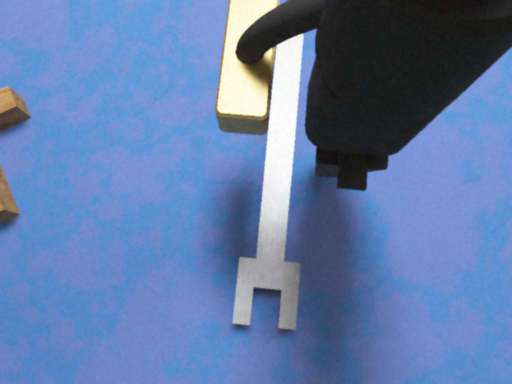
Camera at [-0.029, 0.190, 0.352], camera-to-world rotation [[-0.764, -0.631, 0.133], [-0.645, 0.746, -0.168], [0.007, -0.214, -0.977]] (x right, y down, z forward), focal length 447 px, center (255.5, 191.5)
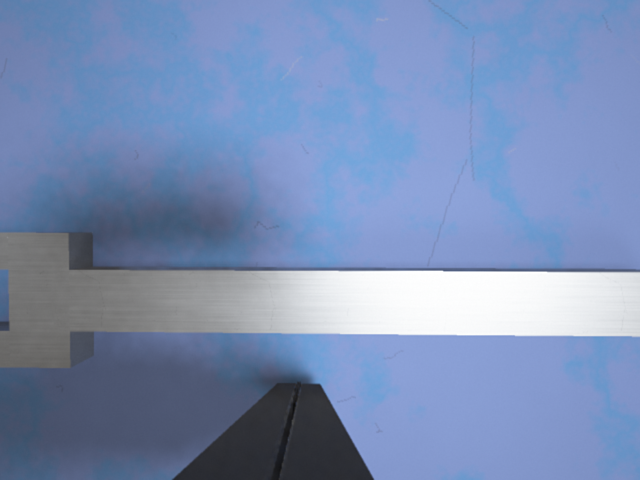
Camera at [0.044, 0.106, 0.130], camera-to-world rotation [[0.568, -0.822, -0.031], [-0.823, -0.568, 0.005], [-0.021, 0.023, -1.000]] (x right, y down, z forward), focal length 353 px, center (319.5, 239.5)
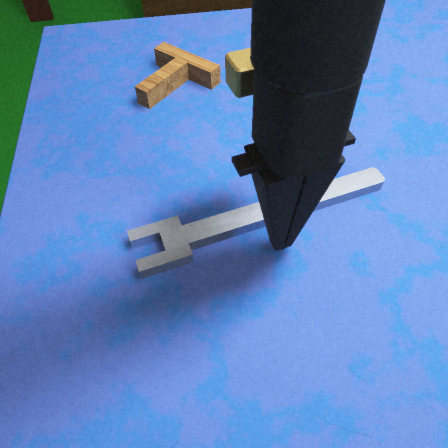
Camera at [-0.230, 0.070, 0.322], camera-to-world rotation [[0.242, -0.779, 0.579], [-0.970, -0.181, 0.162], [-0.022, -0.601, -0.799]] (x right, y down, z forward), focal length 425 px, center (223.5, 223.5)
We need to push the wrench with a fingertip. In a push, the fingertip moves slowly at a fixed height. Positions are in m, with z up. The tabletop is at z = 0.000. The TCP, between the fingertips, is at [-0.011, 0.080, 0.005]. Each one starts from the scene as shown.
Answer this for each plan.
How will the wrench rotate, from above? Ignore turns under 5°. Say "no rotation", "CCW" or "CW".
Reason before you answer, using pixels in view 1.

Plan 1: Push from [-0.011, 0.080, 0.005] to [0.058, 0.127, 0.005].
Center of mass: [277, 177]
Path: [323, 168] to [220, 158]
Looking along the push, its line passes 0.012 m right of the center of mass.
Pushing on the right turns it counterclockwise.
Answer: CCW

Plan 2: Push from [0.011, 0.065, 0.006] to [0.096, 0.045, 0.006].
Center of mass: [277, 177]
Path: [314, 138] to [250, 59]
Looking along the push, its line passes 0.044 m right of the center of mass.
Pushing on the right turns it counterclockwise.
Answer: CCW

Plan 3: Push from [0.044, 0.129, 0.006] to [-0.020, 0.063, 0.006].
Center of mass: [277, 177]
Path: [232, 169] to [345, 159]
Looking along the push, its line passes 0.010 m left of the center of mass.
Pushing on the left turns it clockwise.
Answer: CW

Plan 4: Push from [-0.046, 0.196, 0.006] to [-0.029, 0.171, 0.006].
Center of mass: [277, 177]
Path: [265, 312] to [268, 270]
The line of the push goes through the center of mass.
That leaves almost no lever to turn it.
Answer: no rotation

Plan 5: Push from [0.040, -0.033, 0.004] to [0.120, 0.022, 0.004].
Center of mass: [277, 177]
Path: [357, 35] to [246, 25]
Looking along the push, its line passes 0.134 m right of the center of mass.
Pushing on the right turns it counterclockwise.
Answer: CCW
